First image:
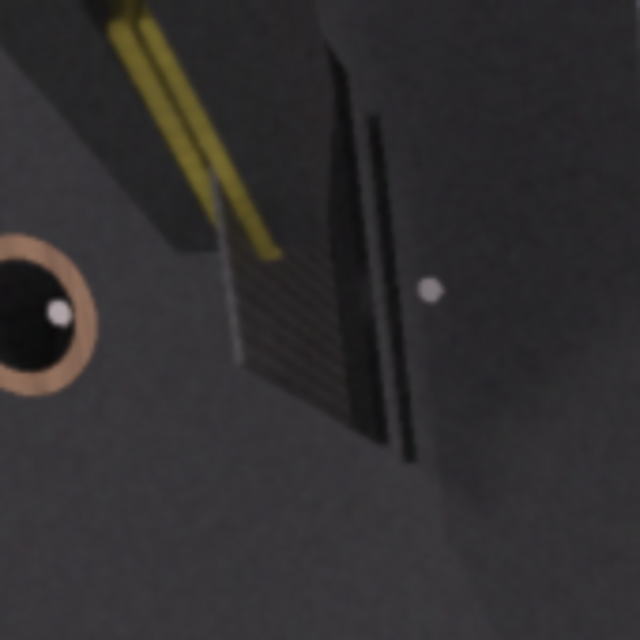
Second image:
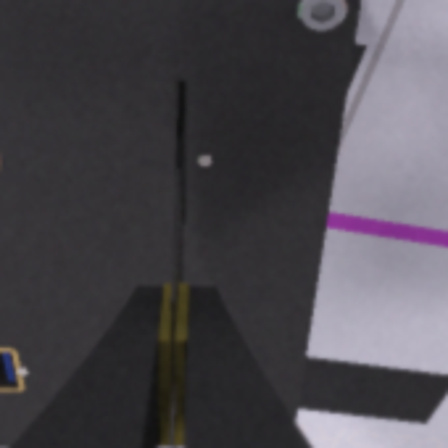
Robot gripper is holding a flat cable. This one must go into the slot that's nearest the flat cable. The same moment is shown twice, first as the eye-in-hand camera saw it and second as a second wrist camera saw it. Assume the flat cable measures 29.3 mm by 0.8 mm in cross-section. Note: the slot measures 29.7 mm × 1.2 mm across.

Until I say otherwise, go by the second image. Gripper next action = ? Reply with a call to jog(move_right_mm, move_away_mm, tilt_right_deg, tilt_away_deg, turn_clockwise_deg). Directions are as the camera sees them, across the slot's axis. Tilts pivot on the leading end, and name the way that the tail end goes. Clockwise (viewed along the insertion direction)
jog(-0.1, -0.1, 0, 0, 0)
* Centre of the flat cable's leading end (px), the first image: x=365, y=266
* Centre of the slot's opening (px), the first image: x=391, y=293
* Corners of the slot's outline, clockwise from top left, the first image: x=365, y=114, x=378, y=113, x=416, y=461, x=403, y=461
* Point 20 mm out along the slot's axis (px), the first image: x=315, y=214
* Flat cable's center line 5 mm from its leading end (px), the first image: x=346, y=246
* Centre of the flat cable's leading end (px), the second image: x=180, y=197
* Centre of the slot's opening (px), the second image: x=181, y=159
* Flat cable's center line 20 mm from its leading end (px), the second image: x=176, y=306
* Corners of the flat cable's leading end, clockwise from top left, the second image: x=177, y=121, x=183, y=121, x=183, y=261, x=178, y=261
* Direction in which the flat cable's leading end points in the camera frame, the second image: [-0.03, -0.61, 0.80]
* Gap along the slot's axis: 8.3 mm
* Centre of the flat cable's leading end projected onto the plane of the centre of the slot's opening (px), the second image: x=182, y=160
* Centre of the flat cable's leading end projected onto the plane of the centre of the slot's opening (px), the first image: x=392, y=294
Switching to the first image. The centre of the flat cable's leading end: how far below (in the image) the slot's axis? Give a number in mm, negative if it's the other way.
0.1
